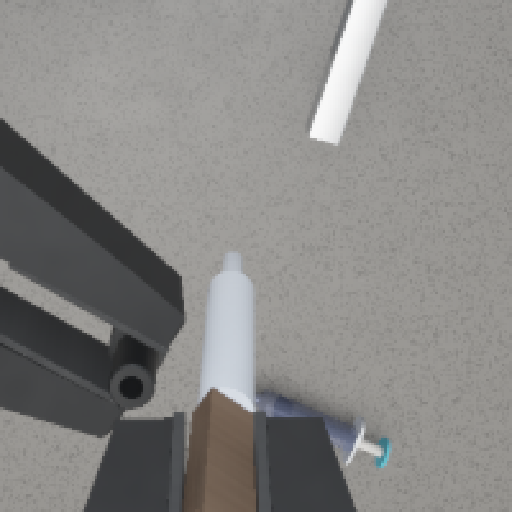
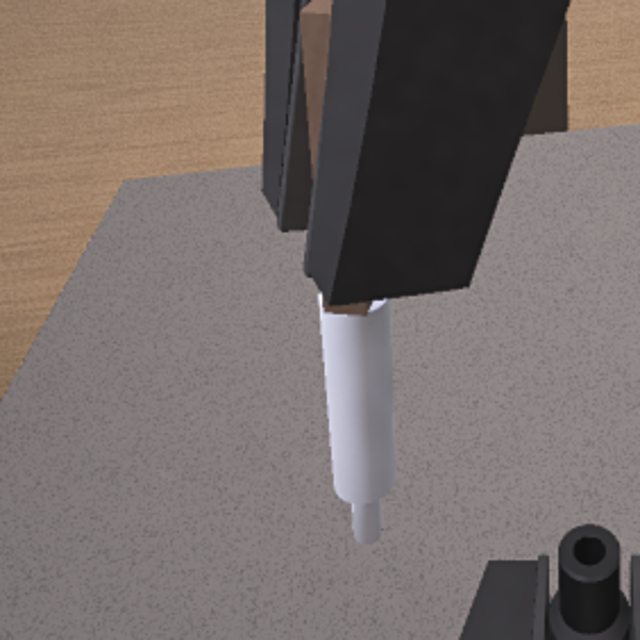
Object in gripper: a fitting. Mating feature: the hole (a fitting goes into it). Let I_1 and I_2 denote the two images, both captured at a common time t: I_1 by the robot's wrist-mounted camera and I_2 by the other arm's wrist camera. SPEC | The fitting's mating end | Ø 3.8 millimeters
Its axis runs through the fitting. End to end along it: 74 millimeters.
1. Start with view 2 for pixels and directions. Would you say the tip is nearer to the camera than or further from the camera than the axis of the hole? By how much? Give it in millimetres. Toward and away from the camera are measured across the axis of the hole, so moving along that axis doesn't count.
Further, 8.1 mm
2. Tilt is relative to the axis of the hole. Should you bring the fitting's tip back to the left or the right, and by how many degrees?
The right, 5°
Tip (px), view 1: (232, 261)
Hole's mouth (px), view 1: (131, 387)
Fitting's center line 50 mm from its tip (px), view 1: (223, 470)
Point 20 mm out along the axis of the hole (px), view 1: (119, 462)
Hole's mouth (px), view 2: (589, 550)
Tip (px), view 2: (368, 532)
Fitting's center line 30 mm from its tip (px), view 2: (358, 361)
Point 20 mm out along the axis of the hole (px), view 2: (589, 440)
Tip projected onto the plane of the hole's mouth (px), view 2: (369, 536)
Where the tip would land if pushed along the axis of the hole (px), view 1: (232, 259)
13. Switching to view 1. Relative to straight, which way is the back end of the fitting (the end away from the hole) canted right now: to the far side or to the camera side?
Far side
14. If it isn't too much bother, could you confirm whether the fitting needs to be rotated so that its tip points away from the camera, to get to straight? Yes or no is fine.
Yes
